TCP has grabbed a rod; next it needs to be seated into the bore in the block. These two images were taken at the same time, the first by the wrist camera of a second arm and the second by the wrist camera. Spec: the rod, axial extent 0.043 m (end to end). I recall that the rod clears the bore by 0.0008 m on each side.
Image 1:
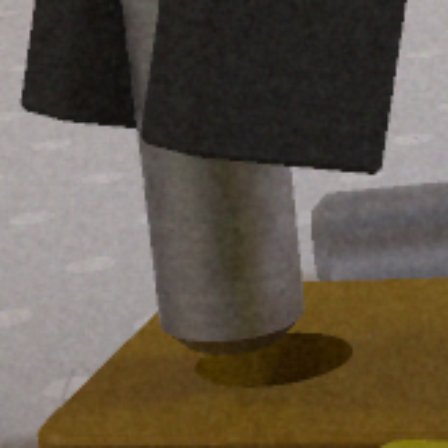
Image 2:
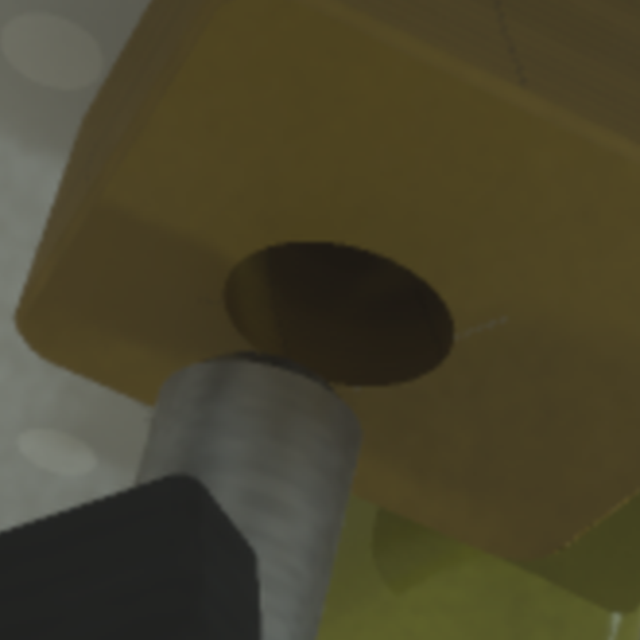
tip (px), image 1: (234, 336)
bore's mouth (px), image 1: (274, 358)
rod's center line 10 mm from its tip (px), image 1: (223, 229)
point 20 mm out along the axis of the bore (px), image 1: (247, 146)
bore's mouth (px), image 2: (337, 317)
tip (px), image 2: (266, 392)
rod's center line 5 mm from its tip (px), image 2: (249, 461)
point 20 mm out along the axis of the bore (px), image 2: (262, 597)
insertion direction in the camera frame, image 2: [0.27, -0.86, 0.43]
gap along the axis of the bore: 3.9 mm
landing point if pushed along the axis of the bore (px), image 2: (280, 341)
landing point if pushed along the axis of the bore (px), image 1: (240, 377)

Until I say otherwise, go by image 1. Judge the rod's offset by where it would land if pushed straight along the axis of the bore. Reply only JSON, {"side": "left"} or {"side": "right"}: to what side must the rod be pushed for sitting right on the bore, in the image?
{"side": "right"}

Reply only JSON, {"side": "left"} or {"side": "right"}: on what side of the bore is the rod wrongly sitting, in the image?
{"side": "left"}

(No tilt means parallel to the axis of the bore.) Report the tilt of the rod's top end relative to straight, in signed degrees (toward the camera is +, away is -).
+2.0°

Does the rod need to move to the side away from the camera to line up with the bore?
Yes

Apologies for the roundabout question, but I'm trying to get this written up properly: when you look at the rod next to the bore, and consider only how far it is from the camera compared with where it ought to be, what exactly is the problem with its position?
It's too close to the camera

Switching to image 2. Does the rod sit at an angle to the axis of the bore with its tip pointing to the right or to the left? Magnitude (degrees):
1.3° left
